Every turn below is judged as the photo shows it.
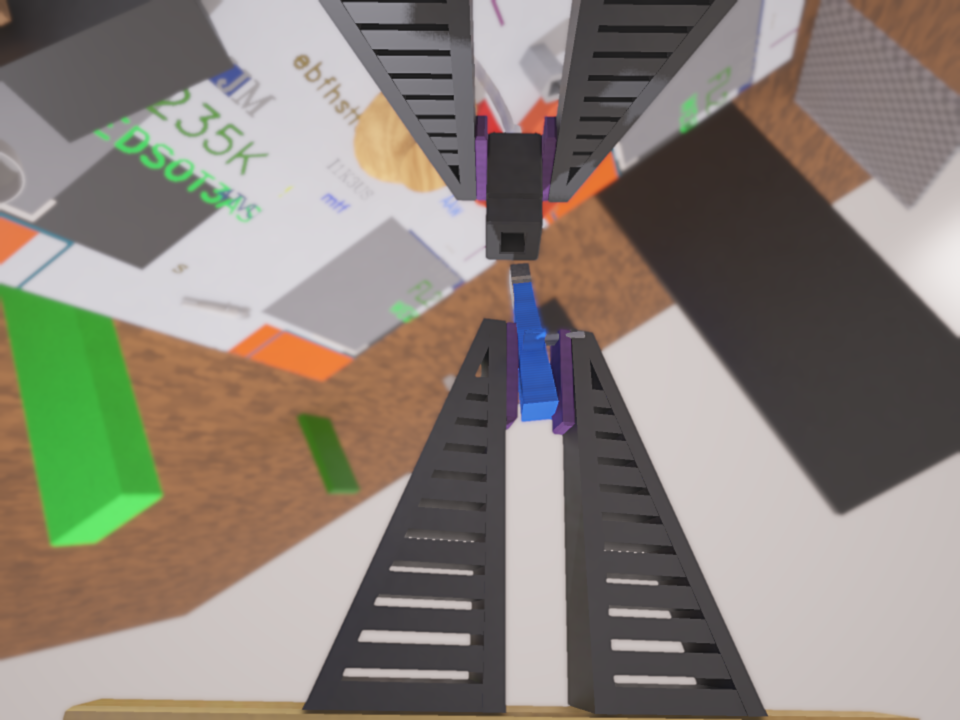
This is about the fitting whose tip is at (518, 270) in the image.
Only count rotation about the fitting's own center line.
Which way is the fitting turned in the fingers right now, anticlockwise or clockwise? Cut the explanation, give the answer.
anticlockwise
